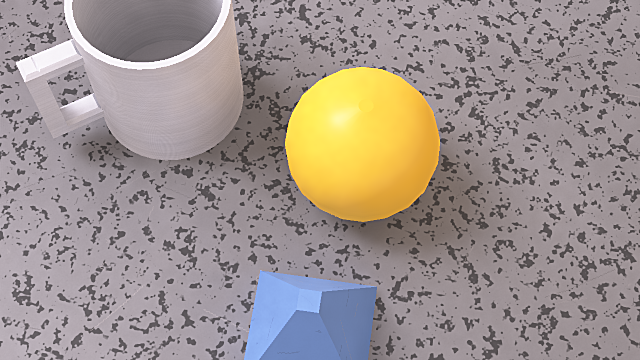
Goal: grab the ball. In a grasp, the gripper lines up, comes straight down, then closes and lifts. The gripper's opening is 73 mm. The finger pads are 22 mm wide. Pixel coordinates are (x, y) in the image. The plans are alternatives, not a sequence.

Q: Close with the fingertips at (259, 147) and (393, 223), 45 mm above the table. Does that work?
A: No.

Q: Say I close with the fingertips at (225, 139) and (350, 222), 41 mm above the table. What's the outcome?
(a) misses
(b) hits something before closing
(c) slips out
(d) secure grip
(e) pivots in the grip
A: b
